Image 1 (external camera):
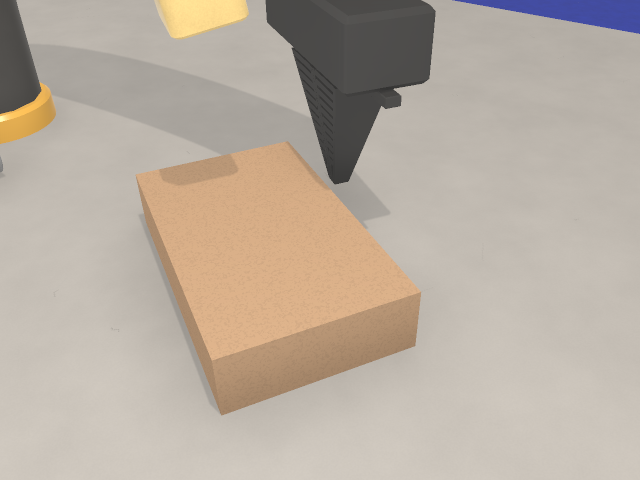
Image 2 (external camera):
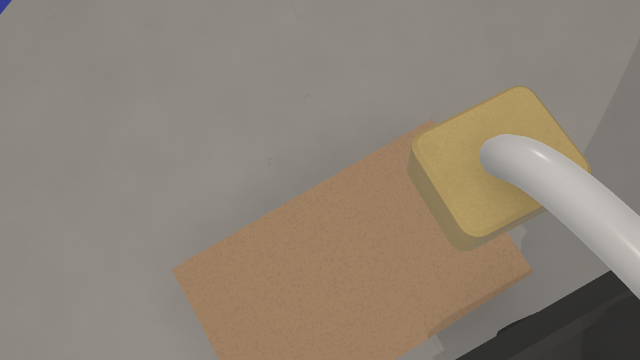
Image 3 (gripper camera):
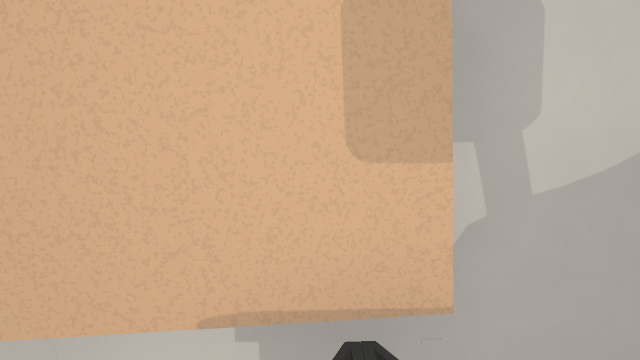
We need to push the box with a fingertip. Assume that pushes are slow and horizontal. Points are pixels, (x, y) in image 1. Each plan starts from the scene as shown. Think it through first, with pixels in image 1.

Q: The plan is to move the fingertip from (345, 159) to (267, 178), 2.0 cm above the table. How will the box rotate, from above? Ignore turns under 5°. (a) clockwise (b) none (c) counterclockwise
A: Center of mass: (261, 251)
Looking along the push, its line passes 6.5 cm right of the center of mass.
Pushing on the right turns it counterclockwise.
Answer: c

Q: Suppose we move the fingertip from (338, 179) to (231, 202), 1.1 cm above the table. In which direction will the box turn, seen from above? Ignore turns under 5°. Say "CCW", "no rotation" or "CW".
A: Center of mass: (261, 251)
Looking along the push, its line passes 6.1 cm right of the center of mass.
Pushing on the right turns it counterclockwise.
Answer: CCW

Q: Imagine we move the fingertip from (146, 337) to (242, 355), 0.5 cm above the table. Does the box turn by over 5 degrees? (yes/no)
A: Center of mass: (261, 251)
Looking along the push, its line passes 6.2 cm right of the center of mass.
Pushing on the right turns it counterclockwise.
Answer: yes

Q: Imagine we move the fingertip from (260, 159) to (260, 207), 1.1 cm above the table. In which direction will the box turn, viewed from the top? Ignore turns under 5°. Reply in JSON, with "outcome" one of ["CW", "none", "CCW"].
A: Center of mass: (261, 251)
The line of the push goes through the center of mass.
That leaves almost no lever to turn it.
Answer: {"outcome": "none"}

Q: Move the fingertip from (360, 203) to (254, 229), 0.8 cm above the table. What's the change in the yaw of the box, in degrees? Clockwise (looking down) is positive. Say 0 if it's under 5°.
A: Center of mass: (261, 251)
Looking along the push, its line passes 3.2 cm right of the center of mass.
Pushing on the right turns it counterclockwise.
Answer: -20

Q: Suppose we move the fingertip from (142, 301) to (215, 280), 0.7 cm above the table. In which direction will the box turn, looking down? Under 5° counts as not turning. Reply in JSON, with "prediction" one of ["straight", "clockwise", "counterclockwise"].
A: Center of mass: (261, 251)
The line of the push goes through the center of mass.
That leaves almost no lever to turn it.
Answer: {"prediction": "straight"}

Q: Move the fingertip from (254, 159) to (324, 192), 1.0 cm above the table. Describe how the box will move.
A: Center of mass: (261, 251)
Looking along the push, its line passes 7.5 cm left of the center of mass.
Pushing on the left turns it clockwise.
Answer: It slides, and turns clockwise by about 20° (seen from above).

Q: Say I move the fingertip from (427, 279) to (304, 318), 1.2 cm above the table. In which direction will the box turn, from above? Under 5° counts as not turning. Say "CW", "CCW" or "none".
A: Center of mass: (261, 251)
Looking along the push, its line passes 5.2 cm left of the center of mass.
Pushing on the left turns it clockwise.
Answer: CW
